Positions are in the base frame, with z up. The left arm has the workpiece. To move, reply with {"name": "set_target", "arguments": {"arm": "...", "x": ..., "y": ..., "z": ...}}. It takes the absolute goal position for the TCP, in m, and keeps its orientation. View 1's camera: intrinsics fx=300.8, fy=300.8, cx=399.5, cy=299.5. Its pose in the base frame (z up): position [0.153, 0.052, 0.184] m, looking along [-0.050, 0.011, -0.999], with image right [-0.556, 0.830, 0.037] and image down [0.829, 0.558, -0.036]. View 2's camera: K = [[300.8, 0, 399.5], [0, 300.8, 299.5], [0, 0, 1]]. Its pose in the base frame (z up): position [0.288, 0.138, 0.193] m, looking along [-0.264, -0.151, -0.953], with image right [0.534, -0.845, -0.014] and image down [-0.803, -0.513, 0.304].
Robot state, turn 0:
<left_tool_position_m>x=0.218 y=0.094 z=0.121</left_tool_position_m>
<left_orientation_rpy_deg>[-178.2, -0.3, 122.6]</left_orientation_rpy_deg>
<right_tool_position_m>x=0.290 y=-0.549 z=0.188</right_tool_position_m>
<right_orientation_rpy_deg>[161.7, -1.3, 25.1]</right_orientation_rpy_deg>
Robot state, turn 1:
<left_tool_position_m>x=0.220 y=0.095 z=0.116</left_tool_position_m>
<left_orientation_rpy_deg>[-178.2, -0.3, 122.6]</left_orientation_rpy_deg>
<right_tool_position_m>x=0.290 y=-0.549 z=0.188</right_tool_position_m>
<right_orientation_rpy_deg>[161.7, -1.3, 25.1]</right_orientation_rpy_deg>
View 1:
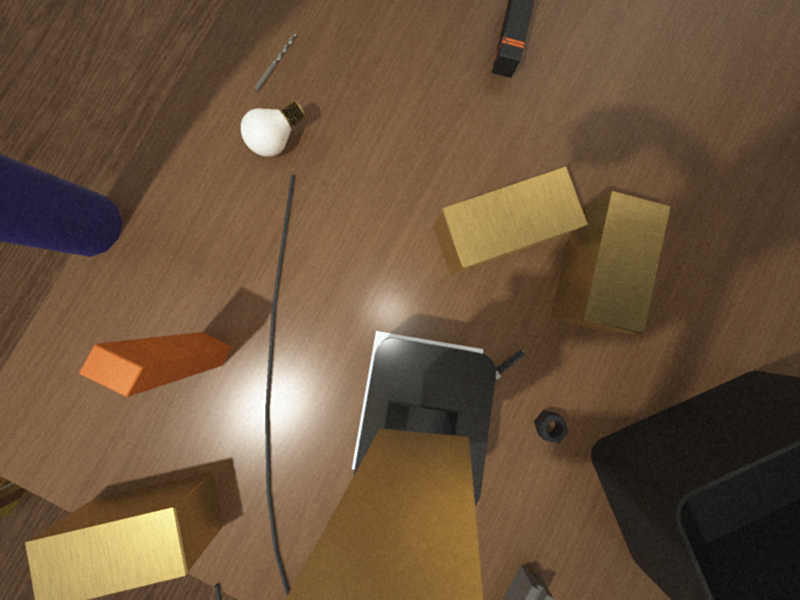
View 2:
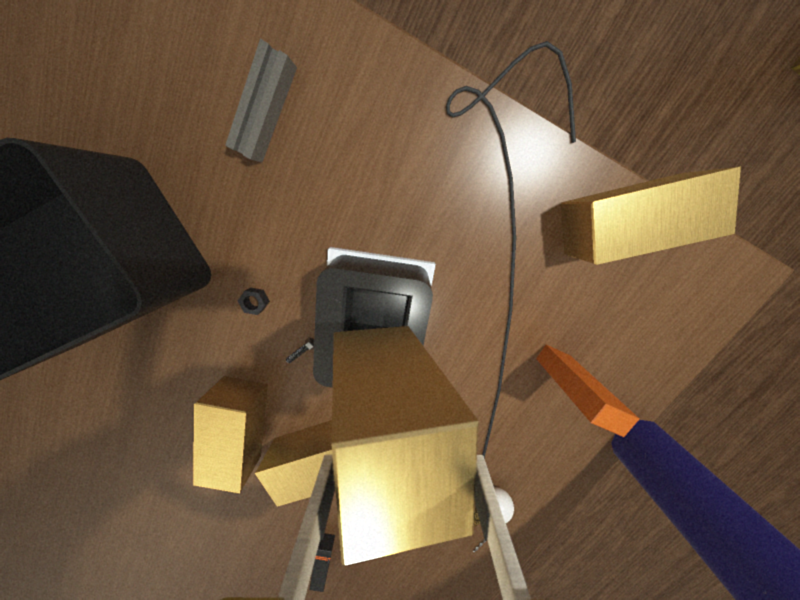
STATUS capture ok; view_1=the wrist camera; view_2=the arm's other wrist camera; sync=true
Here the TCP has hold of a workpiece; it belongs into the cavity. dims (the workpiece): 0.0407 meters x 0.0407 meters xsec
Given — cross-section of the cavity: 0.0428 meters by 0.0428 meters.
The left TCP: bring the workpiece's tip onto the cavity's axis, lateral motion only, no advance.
{"name": "set_target", "arguments": {"arm": "left", "x": 0.220, "y": 0.100, "z": 0.116}}

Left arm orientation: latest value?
[-178.2, -0.3, 122.6]

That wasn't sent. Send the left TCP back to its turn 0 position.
{"name": "set_target", "arguments": {"arm": "left", "x": 0.218, "y": 0.094, "z": 0.121}}
